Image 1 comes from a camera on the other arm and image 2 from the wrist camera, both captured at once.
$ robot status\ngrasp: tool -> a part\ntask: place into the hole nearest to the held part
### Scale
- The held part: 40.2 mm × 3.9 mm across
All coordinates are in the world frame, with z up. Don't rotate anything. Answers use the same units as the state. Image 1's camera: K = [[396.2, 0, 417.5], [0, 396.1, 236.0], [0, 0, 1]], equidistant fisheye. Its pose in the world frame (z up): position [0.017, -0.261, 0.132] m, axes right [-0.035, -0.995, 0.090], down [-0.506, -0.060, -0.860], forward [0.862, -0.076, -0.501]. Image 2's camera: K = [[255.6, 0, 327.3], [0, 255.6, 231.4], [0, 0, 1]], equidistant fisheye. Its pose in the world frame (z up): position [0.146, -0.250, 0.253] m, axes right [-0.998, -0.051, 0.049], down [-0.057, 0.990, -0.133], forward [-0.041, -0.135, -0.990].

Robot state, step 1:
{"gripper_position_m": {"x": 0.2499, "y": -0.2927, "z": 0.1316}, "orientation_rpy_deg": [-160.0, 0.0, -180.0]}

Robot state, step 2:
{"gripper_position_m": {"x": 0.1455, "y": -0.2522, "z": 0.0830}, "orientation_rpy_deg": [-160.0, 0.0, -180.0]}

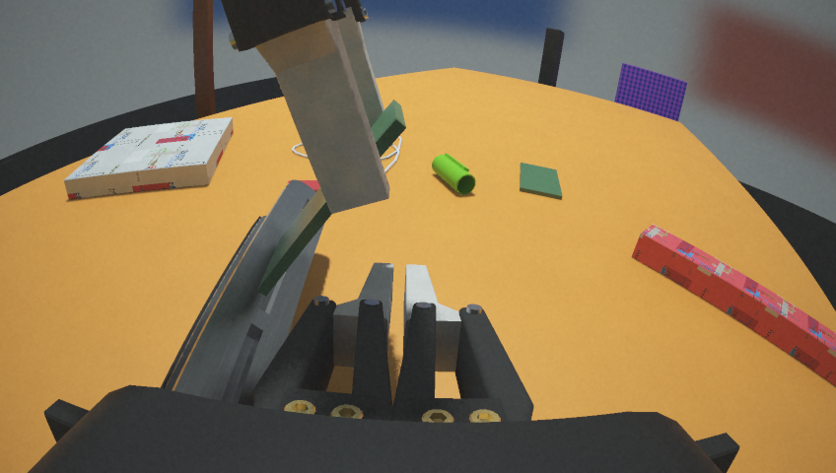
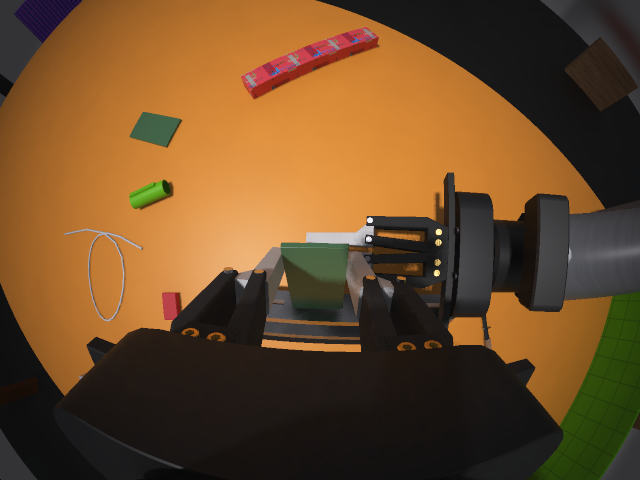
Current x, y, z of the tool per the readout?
{"x": 0.1455, "y": -0.2522, "z": 0.0830}

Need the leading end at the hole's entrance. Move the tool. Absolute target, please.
{"x": 0.1445, "y": -0.2534, "z": 0.0775}
